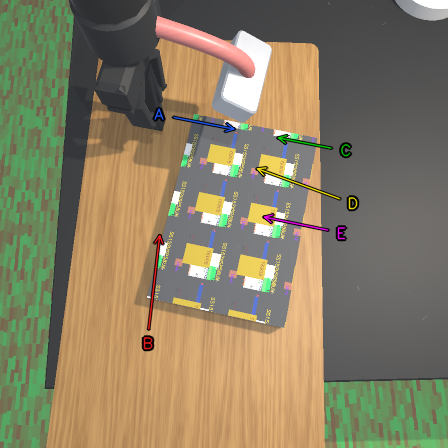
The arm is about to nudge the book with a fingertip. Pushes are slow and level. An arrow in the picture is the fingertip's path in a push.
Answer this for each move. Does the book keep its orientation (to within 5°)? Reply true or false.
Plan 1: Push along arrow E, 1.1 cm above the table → true
